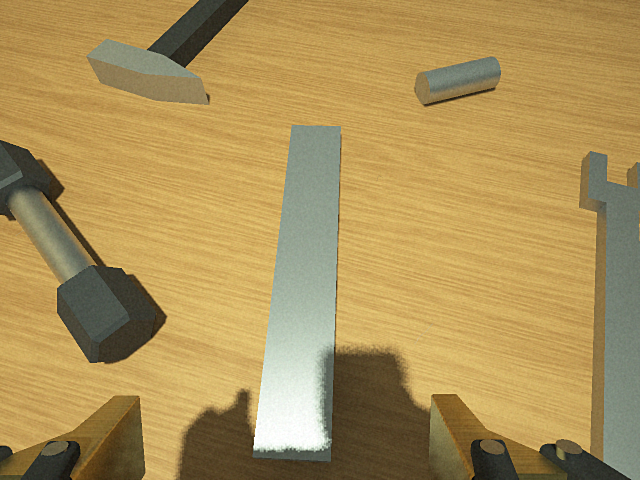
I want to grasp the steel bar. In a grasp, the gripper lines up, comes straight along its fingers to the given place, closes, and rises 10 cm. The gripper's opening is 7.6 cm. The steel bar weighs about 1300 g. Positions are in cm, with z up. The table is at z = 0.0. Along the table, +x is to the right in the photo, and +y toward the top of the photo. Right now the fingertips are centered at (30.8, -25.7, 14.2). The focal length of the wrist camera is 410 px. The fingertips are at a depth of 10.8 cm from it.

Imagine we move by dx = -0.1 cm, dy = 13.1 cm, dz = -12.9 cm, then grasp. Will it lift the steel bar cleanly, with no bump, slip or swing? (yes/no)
yes
